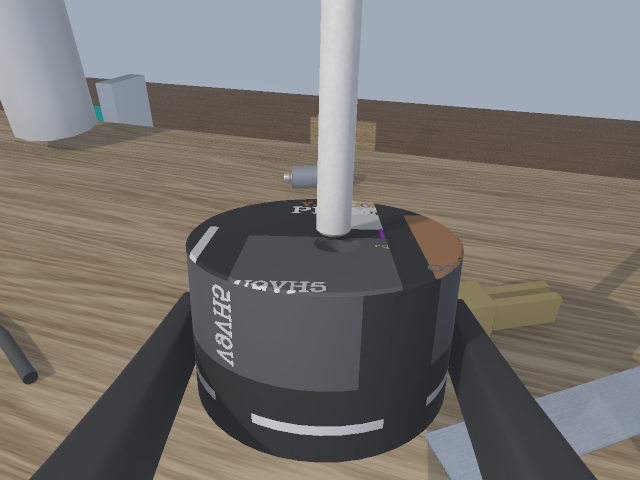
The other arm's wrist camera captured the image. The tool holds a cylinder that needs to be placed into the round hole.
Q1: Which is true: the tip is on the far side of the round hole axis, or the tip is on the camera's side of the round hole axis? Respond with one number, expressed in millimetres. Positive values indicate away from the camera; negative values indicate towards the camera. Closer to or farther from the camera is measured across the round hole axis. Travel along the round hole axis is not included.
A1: 2.4

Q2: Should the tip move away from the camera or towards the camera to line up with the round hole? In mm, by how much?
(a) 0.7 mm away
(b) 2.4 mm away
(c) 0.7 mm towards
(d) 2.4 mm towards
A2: d

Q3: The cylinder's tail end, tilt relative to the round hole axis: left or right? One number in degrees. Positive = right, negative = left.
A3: 0

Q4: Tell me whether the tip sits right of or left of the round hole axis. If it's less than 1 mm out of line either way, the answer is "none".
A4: none

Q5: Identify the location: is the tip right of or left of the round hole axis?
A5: left

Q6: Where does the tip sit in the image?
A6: (333, 231)

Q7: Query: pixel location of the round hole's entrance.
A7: (337, 243)

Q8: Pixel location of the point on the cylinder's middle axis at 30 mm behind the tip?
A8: (340, 44)

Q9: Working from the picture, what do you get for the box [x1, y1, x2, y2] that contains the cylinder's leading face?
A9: [319, 226, 347, 236]

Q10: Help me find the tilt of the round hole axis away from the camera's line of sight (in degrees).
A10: 70 degrees

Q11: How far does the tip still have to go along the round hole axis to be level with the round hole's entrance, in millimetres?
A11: 1.4 mm

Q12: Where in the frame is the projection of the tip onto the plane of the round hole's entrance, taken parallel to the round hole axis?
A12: (333, 238)

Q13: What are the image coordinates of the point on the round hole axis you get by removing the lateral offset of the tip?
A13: (337, 236)
